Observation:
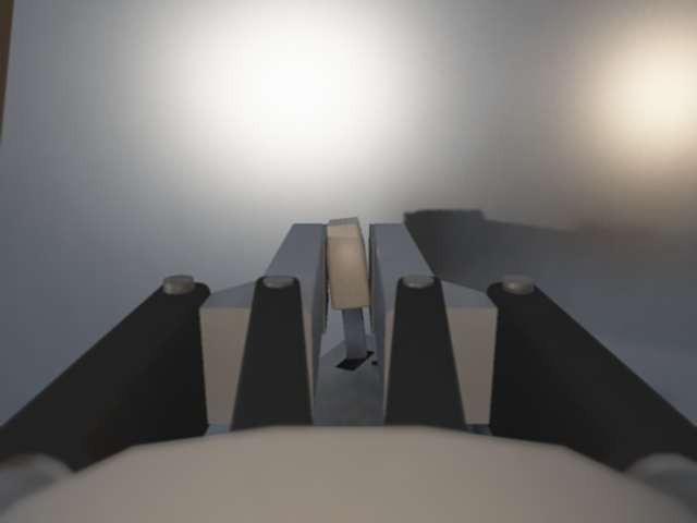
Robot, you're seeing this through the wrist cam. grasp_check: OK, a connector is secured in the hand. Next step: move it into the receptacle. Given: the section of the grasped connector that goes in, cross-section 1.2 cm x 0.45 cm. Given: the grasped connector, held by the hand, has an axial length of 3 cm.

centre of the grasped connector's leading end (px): [356, 350]
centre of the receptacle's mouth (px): [355, 359]
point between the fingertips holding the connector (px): [348, 263]
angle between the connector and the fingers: 96 degrees
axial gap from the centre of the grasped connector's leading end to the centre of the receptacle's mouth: 4.9 mm
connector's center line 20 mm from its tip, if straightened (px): [357, 267]
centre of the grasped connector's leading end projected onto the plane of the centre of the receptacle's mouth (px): [356, 369]

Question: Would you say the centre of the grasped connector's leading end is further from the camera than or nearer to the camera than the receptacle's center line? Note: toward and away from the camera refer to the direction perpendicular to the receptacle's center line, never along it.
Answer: nearer

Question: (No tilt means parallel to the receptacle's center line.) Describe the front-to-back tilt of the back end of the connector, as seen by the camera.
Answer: Leaning away from the camera

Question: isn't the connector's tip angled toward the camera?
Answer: yes

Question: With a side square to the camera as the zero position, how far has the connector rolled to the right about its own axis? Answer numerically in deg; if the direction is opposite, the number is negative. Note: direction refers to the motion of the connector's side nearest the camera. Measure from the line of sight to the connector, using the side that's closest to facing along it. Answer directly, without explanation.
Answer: -1

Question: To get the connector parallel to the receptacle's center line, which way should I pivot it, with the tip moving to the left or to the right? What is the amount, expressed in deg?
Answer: 7 degrees left

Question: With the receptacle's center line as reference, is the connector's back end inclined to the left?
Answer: yes

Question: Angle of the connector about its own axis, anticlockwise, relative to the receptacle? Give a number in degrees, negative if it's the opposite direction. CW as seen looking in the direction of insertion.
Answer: 27
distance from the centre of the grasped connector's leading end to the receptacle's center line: 5.5 mm
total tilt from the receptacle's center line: 9 degrees
